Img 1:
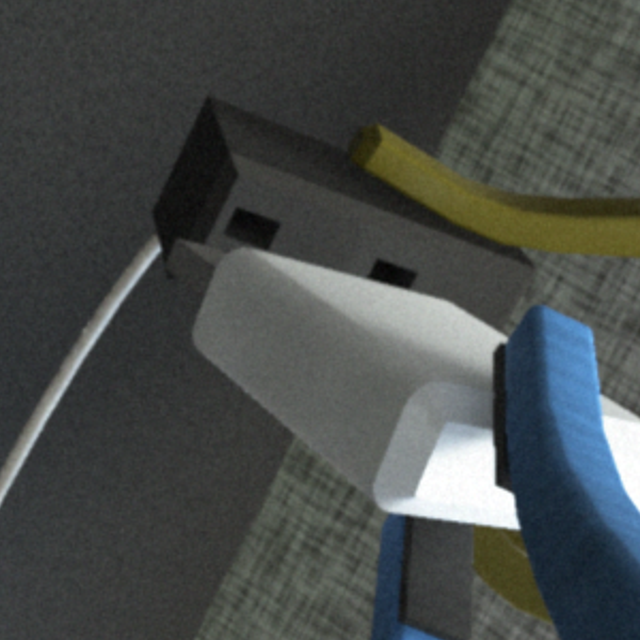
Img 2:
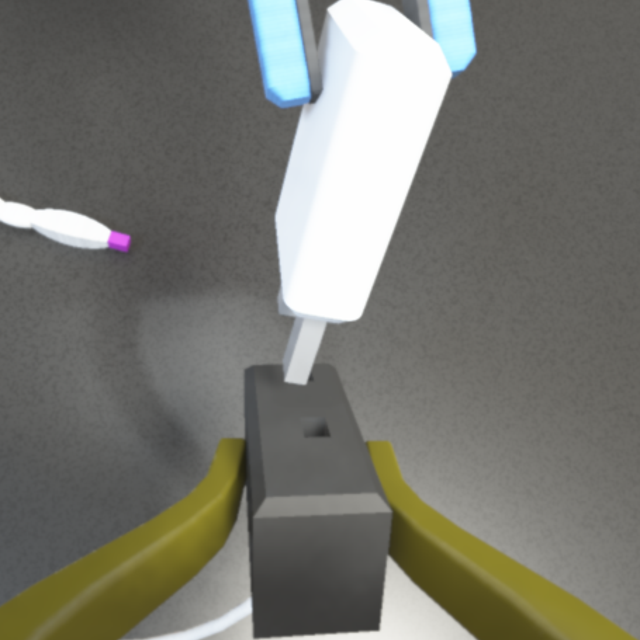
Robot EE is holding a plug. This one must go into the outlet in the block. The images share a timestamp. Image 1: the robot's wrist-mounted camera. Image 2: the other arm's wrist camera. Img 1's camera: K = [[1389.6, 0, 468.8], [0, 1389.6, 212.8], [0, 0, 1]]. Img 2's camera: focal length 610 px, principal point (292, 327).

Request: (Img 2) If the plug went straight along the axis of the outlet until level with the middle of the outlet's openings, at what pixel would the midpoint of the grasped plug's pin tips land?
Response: (288, 376)

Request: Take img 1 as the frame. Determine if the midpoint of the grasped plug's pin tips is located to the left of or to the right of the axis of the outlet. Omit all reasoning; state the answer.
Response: left

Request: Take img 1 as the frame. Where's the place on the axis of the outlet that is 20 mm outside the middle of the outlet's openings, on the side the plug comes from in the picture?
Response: (354, 321)

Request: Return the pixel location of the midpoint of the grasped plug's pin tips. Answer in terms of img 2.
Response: (289, 339)

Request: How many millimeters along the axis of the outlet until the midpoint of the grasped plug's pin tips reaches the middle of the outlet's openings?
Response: 8.4 mm

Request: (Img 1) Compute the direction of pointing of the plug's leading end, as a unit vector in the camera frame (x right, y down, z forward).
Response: [-0.58, -0.30, 0.76]

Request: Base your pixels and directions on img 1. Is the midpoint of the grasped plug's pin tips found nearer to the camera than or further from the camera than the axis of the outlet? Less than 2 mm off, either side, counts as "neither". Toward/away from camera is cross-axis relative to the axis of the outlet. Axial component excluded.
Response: nearer

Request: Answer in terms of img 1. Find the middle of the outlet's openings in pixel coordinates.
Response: (323, 254)

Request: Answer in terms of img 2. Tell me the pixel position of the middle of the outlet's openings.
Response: (307, 398)

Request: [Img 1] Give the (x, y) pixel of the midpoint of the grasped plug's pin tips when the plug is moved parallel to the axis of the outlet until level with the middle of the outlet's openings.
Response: (251, 248)

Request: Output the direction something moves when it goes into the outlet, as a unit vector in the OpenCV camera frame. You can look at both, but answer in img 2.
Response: [-0.03, 0.93, 0.36]

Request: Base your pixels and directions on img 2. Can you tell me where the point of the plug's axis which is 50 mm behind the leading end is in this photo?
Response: (365, 90)

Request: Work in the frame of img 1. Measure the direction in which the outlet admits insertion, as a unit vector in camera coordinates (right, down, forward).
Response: [-0.29, -0.40, 0.87]

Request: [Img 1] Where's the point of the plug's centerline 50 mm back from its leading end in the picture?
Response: (483, 433)

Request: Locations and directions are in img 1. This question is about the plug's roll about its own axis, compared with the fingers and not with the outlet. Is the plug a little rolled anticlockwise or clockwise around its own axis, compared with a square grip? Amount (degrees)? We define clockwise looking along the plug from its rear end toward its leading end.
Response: clockwise, 6°

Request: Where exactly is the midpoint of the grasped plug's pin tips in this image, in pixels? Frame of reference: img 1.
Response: (261, 275)
